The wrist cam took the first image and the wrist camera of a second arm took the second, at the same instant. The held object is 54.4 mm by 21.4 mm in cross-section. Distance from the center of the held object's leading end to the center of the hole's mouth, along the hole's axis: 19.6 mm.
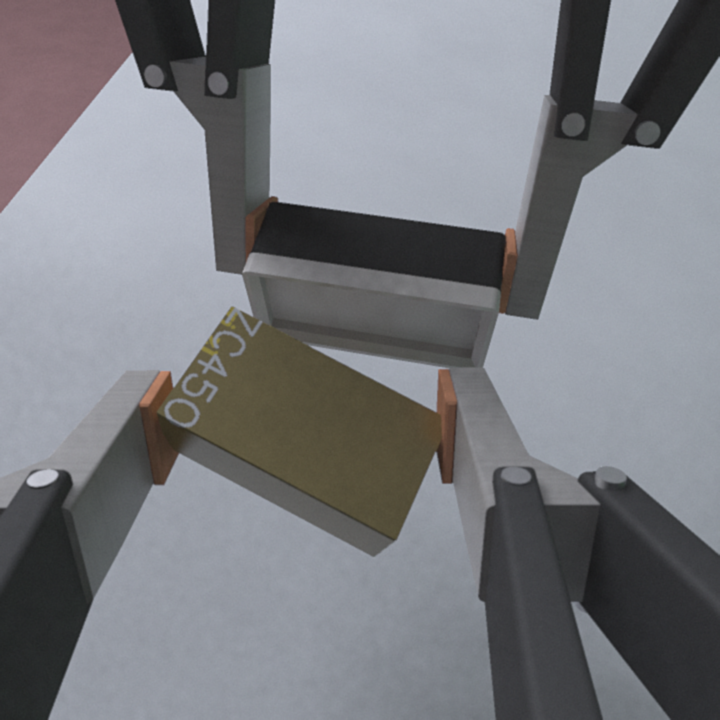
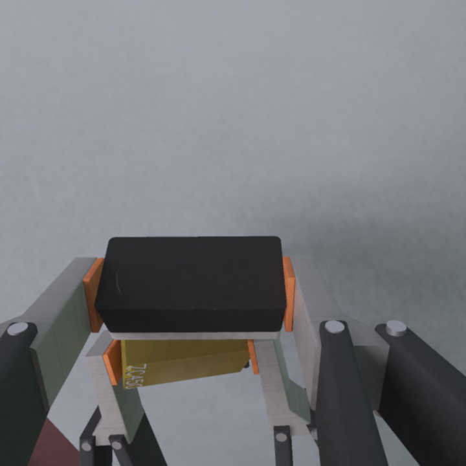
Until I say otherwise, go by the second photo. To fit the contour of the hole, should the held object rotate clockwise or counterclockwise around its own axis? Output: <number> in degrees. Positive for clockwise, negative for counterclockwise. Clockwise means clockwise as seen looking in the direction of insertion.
-12
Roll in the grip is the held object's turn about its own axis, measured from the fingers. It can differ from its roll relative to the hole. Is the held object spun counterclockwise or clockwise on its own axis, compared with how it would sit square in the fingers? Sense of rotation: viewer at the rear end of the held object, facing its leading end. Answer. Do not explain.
clockwise
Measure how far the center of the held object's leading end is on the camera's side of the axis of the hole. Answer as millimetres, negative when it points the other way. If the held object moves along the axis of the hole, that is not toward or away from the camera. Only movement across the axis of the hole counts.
2.5
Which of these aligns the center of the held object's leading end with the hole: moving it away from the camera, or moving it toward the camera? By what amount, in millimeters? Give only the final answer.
away, 2.5 mm
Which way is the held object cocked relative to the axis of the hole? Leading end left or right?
right
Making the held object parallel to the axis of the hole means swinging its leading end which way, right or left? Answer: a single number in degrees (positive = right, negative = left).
-13
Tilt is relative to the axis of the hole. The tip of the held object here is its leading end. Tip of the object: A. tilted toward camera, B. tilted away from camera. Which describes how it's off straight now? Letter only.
A
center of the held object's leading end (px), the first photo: (333, 380)
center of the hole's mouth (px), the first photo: (367, 324)
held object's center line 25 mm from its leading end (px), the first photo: (282, 471)
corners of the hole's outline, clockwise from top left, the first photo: (256, 281), (483, 315), (470, 365), (268, 332)
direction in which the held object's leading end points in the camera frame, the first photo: [0.43, -0.78, 0.46]
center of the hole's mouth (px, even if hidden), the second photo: (197, 303)
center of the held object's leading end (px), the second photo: (190, 333)
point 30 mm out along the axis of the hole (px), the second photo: (202, 335)
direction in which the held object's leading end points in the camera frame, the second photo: [0.23, -0.59, -0.77]
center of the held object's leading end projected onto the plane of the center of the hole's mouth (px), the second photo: (186, 312)
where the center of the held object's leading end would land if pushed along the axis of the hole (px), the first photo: (350, 314)
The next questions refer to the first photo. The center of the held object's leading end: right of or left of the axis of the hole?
left
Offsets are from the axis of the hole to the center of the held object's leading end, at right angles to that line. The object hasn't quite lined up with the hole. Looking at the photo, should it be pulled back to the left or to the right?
It should be pulled back to the right.
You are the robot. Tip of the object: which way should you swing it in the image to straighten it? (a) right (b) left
b
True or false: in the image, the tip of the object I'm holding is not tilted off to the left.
True
